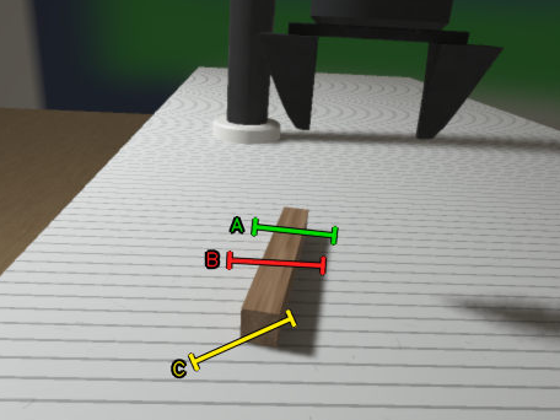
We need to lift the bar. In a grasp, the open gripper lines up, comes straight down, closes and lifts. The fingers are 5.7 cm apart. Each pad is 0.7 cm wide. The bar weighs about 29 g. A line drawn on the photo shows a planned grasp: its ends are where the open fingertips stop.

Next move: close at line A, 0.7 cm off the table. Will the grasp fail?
No.
